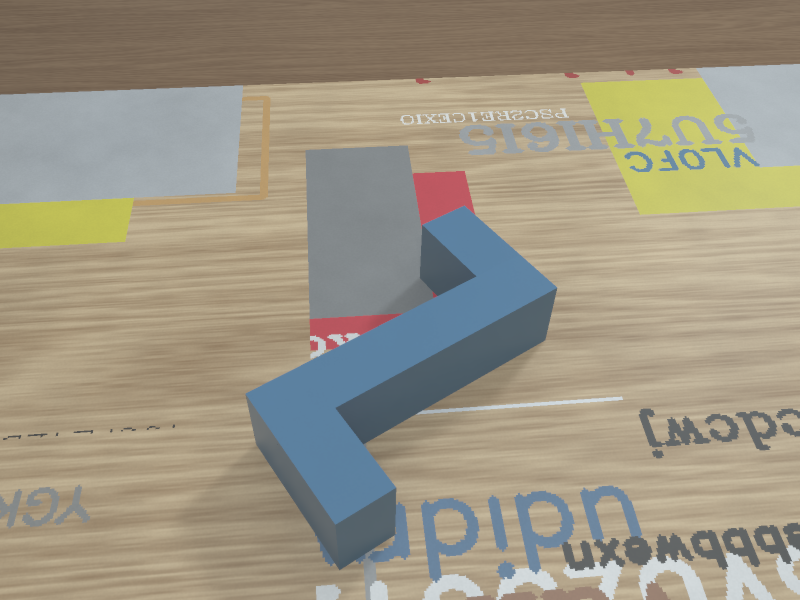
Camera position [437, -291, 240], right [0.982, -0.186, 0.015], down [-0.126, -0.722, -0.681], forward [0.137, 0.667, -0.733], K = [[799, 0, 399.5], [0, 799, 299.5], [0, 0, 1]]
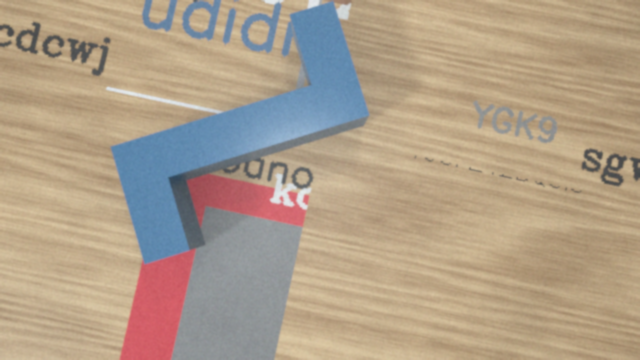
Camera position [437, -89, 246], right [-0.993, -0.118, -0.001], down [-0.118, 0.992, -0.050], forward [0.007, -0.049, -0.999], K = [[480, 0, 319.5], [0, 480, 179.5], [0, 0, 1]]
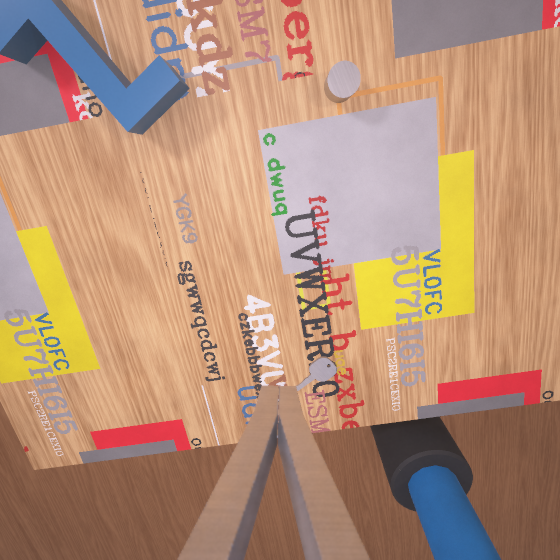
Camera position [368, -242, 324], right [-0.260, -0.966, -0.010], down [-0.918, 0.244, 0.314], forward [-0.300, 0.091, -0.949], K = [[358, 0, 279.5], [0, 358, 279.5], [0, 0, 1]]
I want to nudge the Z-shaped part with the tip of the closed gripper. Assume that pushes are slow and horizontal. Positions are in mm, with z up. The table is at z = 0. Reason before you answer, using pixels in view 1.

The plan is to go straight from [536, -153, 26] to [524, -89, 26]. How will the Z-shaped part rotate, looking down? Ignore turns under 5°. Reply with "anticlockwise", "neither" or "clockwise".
Center of mass: [410, 364]
Path: [607, 402] to [518, 271]
Looking along the push, its line passes 52 mm right of the center of mass.
Pushing on the right turns it counterclockwise.
Answer: anticlockwise
